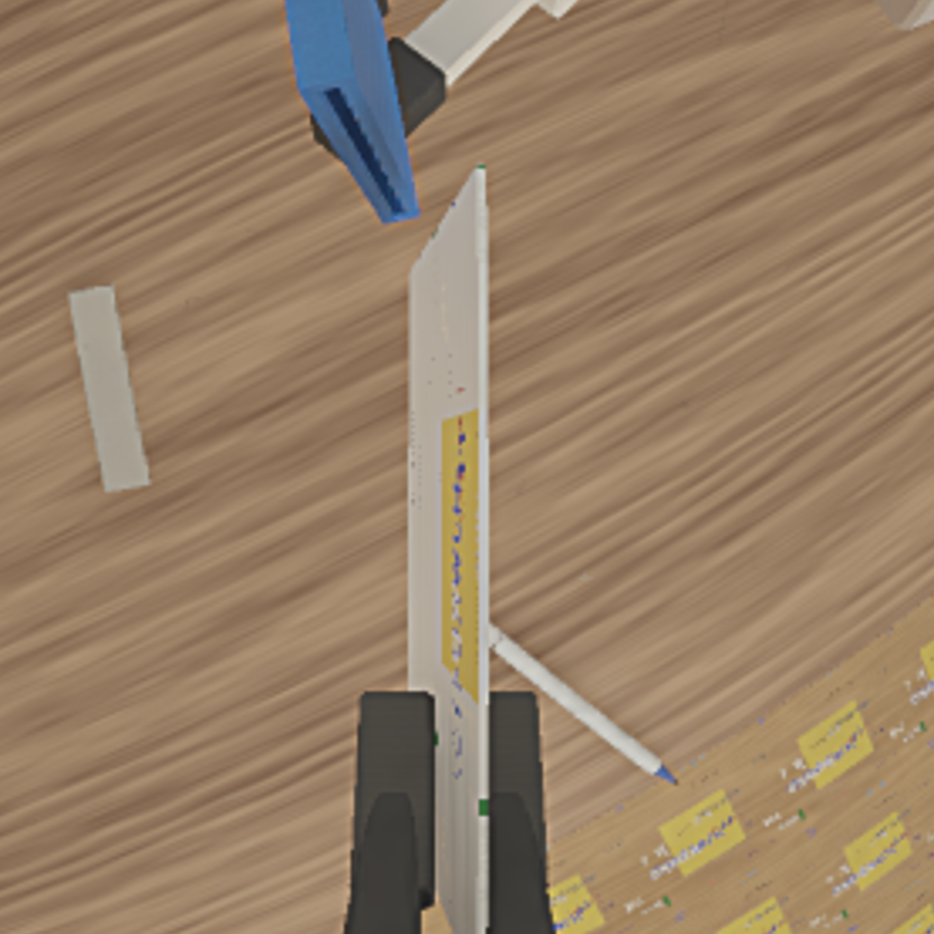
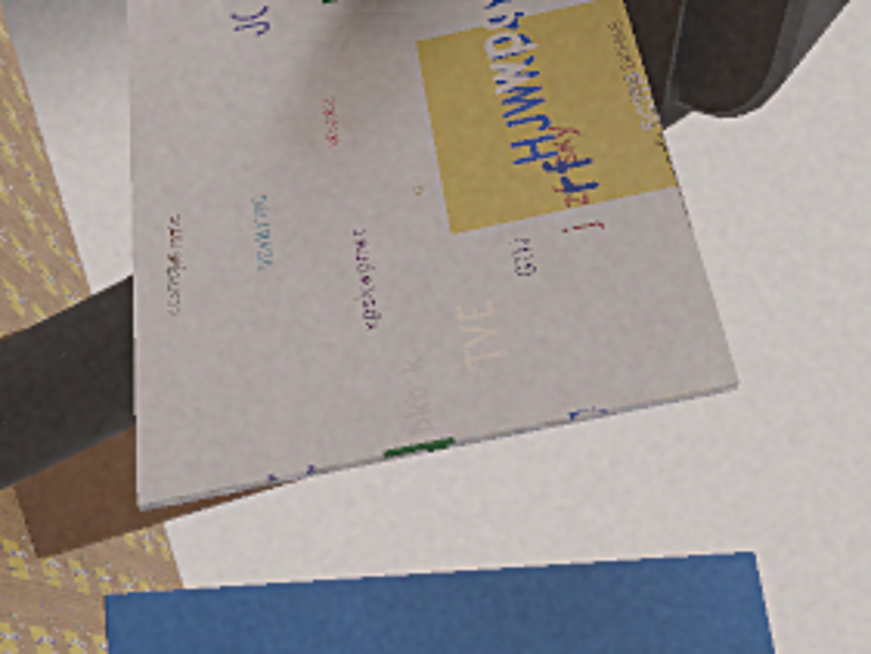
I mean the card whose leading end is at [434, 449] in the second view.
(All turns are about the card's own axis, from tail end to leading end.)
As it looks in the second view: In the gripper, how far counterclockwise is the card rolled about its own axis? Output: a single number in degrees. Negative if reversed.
9
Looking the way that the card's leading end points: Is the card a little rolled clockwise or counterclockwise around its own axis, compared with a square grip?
Clockwise
